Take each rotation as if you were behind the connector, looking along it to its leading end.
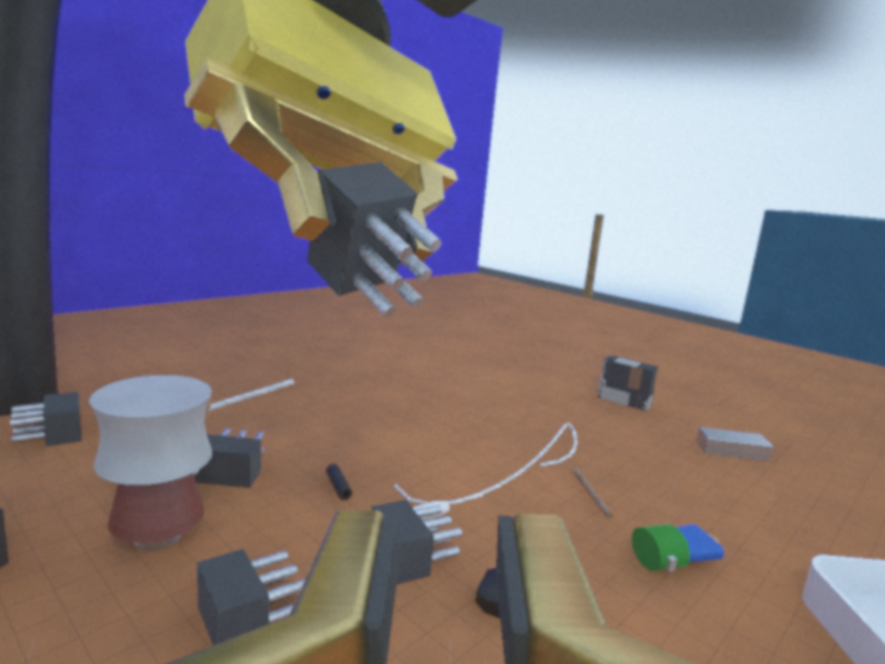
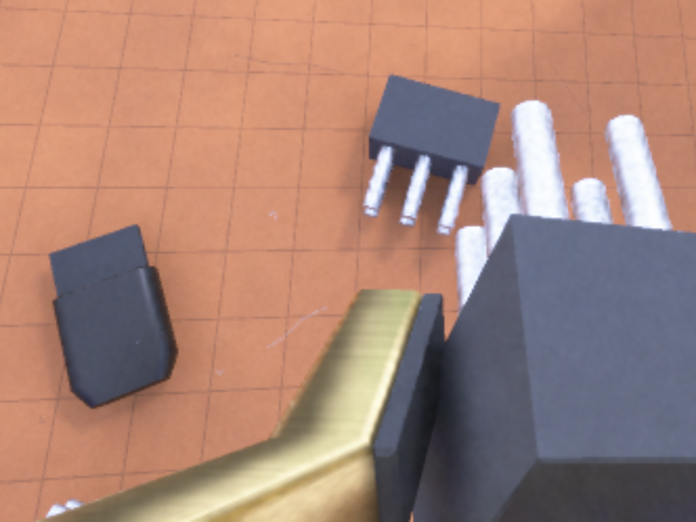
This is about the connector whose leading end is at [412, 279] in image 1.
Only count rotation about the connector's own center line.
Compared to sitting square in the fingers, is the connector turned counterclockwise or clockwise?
Clockwise
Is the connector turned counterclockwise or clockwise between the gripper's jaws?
Clockwise
